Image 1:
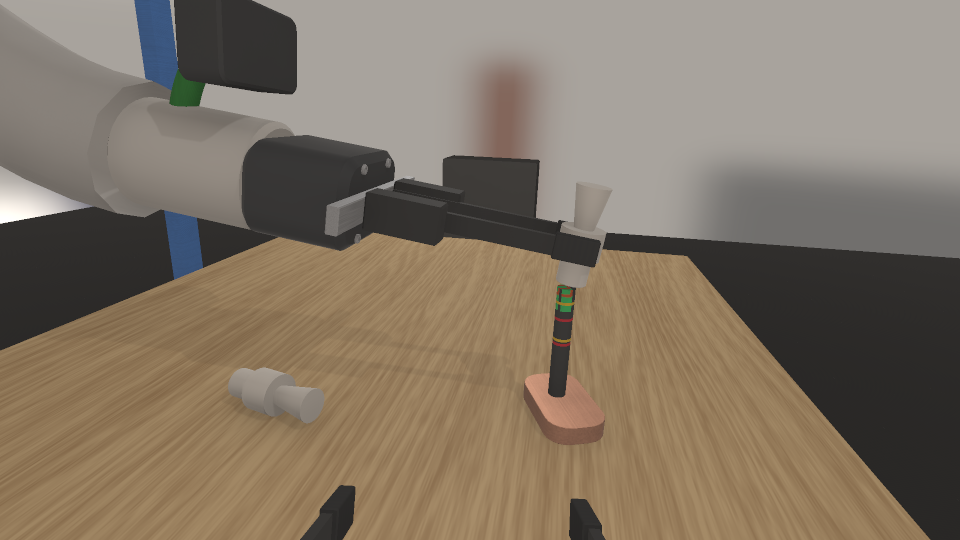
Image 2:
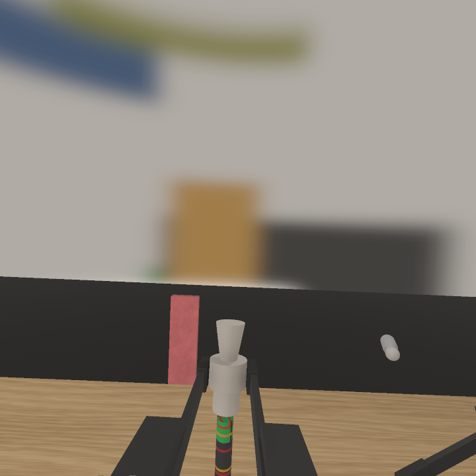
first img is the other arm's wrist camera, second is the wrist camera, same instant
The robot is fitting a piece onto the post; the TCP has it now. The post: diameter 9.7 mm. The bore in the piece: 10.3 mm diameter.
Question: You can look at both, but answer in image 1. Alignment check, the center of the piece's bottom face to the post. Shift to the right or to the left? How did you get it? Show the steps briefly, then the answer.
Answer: Bottom at (570, 282), post at (566, 287)
Gap along the axis ≈ 3.0 mm
Pushed straight on, it lands at (570, 287)
Its miss has a component of 3.6 px to the right
Scale that way ≈ 1.94 px/mm
Offset = 3.6 / 1.94 = 1.9 mm
So: left
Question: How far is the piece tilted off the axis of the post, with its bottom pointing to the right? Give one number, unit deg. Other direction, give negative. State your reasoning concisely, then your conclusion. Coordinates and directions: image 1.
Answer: Bottom at (570, 282)
50 mm back along its center line: (593, 187)
If it were straight, that would be at (579, 185)
The difference has a component of 14.2 px to the right
At about 2.07 px/mm, that's 14.2 / 2.07 = 6.9 mm
Its tail end leans asin(6.9 / 50) = 8° that way, so its bottom points to the left
So: -8
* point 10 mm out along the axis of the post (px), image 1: (568, 268)
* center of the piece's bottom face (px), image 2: (225, 409)
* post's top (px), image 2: (225, 416)
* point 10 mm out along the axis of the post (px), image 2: (226, 400)
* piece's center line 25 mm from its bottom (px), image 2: (228, 366)
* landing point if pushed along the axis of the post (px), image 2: (225, 414)
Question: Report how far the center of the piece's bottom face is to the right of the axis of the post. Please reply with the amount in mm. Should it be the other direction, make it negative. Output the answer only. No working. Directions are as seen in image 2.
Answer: 0.1
